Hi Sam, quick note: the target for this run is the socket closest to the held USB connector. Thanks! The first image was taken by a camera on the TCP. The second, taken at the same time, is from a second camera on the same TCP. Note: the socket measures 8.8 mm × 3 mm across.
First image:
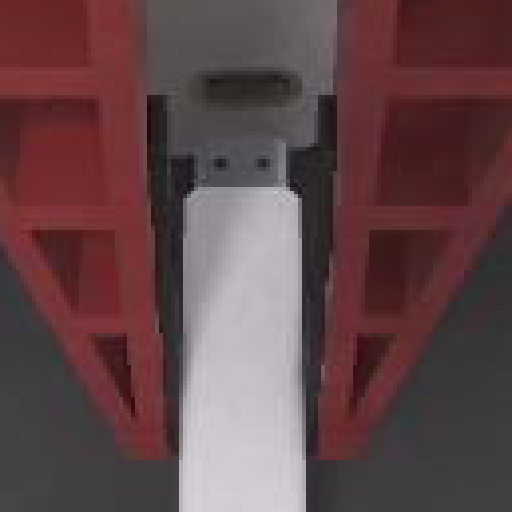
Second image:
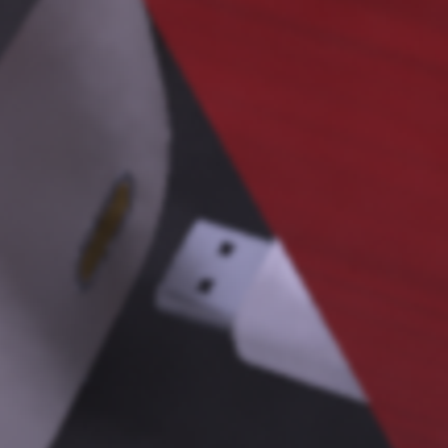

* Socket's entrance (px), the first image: [245, 88]
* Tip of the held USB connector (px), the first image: [242, 145]
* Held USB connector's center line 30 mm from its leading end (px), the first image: [242, 422]
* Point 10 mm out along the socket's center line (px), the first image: [250, 173]
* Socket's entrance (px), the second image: [104, 231]
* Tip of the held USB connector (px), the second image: [178, 264]
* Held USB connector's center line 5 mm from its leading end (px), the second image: [238, 284]
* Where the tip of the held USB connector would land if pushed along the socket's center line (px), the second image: [103, 242]
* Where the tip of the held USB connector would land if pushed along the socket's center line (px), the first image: [239, 94]
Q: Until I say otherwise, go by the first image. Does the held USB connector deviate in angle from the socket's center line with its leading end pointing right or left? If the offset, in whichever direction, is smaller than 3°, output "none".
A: none
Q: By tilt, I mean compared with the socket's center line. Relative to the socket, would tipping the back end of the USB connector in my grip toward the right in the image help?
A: Yes
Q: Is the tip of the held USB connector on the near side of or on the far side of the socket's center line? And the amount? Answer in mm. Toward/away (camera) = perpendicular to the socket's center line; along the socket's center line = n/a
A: Far side, 0.6 mm
